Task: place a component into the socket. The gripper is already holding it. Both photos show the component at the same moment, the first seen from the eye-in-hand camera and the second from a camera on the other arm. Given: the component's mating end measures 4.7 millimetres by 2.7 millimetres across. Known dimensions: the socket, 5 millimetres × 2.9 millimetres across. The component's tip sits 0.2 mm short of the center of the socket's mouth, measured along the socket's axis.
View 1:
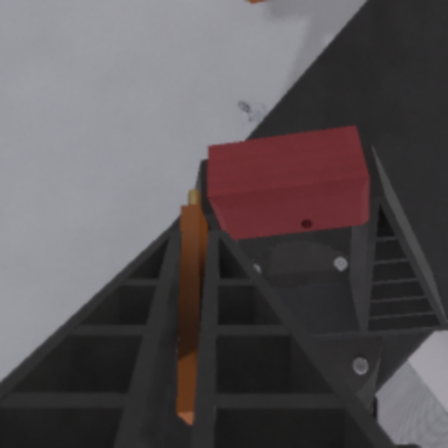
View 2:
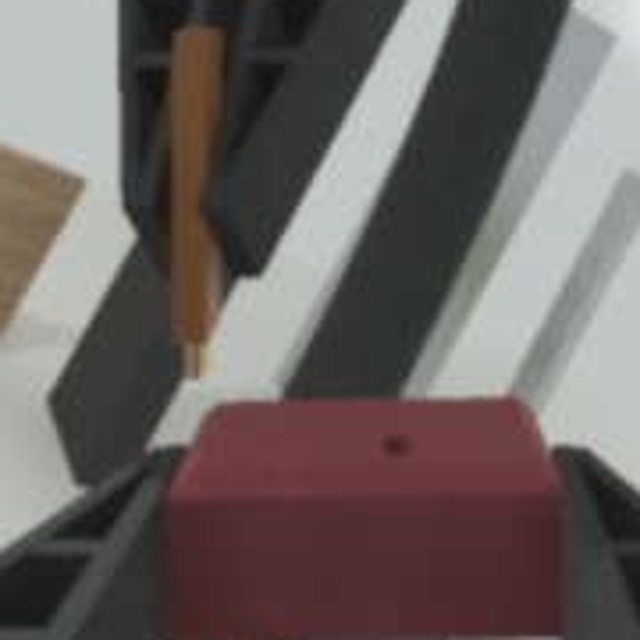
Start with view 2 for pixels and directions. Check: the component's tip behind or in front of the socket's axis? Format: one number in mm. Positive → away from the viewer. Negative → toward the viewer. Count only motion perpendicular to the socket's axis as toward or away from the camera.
23.2
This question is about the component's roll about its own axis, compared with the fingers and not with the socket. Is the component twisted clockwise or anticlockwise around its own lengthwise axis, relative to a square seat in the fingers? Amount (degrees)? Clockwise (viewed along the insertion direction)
Can't tell exactly from this view: probably between 11° clockwise and 30° anticlockwise. A closer look or another angle would help.
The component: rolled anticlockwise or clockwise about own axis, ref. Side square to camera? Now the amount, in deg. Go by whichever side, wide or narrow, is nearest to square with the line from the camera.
Unclear from this view: somewhere between 43° clockwise and 2° clockwise. A closer look or another angle would help.
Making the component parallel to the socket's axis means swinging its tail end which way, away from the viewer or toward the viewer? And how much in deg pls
0°
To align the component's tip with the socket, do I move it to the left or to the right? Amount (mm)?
Right, 21.3 mm
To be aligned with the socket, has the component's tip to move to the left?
No
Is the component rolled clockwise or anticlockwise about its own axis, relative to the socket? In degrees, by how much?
Unclear from this view: probably between 22° clockwise and 19° anticlockwise. A closer look or another angle would help.
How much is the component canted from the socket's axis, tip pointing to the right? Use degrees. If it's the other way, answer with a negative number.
0
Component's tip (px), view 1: (194, 193)
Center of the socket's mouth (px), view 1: (306, 224)
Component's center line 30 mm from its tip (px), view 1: (194, 348)
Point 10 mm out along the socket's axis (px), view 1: (313, 266)
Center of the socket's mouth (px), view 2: (398, 445)
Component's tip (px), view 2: (197, 373)
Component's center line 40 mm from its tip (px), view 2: (198, 33)
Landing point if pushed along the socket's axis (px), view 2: (197, 375)
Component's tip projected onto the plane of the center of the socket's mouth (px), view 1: (194, 193)
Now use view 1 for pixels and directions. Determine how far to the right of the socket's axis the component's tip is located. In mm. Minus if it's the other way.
-25.4
